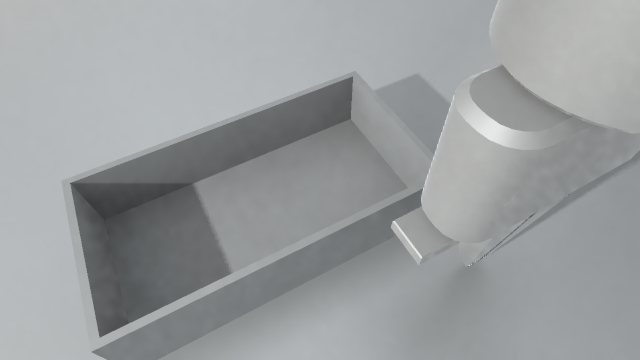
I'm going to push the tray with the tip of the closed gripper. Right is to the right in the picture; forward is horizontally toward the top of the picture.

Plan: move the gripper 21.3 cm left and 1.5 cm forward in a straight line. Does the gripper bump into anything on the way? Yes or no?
Yes
